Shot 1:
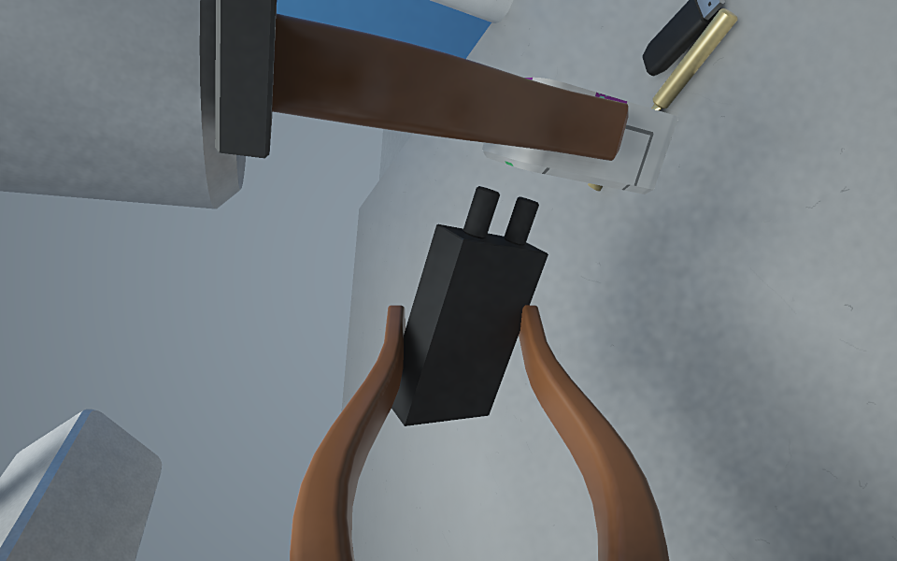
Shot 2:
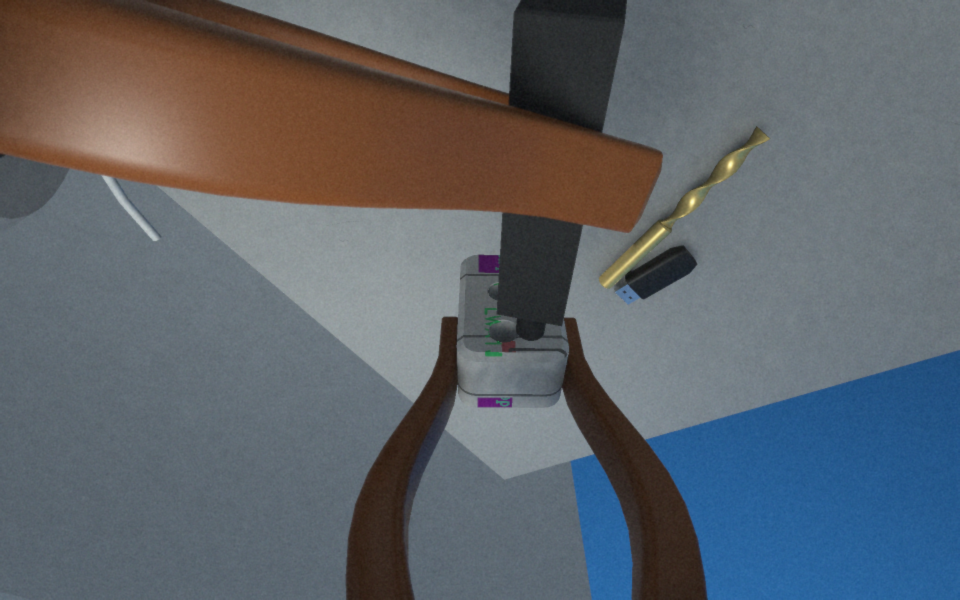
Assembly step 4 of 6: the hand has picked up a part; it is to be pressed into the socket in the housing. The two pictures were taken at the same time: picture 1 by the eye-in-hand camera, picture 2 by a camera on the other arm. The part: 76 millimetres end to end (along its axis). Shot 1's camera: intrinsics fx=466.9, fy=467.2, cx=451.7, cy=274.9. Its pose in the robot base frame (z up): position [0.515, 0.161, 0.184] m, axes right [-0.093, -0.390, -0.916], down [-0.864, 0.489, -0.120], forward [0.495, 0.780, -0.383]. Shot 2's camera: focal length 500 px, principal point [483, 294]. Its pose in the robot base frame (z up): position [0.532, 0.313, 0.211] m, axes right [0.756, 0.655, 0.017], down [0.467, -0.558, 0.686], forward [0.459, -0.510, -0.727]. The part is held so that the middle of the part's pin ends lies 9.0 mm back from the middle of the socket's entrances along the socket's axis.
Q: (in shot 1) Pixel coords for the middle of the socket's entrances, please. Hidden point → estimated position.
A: [554, 173]
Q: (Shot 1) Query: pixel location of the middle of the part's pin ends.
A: [509, 194]
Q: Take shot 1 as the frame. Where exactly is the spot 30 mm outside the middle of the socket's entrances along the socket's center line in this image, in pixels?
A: [527, 271]
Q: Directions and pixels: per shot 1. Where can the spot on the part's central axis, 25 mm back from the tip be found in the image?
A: [484, 271]
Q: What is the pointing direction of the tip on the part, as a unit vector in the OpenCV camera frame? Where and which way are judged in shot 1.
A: [0.29, -0.92, -0.26]
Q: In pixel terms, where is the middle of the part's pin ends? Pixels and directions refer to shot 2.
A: [535, 307]
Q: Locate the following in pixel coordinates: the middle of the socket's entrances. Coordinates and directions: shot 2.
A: [502, 310]
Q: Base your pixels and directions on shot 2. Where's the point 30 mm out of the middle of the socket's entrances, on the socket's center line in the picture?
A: [507, 222]
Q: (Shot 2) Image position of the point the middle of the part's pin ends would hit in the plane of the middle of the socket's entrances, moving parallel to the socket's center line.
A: [532, 331]
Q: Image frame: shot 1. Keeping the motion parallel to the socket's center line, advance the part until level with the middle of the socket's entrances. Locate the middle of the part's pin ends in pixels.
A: [517, 164]
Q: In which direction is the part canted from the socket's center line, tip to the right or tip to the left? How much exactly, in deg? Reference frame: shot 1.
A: 4 deg right
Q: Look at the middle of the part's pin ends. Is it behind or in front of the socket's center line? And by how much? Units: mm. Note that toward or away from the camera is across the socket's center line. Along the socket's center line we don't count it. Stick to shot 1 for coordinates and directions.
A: 2.6 mm behind
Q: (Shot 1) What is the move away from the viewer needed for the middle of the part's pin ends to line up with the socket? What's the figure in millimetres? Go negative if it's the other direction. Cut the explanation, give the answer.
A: -2.6
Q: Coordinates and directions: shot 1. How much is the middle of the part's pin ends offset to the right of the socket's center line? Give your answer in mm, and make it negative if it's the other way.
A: -11.2
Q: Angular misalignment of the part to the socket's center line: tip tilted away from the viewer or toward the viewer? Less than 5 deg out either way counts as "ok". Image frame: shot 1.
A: ok
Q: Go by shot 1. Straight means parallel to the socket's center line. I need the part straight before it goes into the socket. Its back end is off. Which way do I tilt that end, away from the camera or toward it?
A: Away from the camera.
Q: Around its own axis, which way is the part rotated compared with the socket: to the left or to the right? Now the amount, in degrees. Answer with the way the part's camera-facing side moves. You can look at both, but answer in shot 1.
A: 13 deg right
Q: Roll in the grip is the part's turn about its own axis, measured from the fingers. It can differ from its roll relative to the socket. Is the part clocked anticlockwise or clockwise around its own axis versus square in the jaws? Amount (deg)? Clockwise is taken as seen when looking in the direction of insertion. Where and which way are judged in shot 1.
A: 31 deg clockwise
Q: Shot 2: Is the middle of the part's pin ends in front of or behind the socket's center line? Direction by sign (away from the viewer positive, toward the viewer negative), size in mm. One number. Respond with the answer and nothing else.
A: -7.4
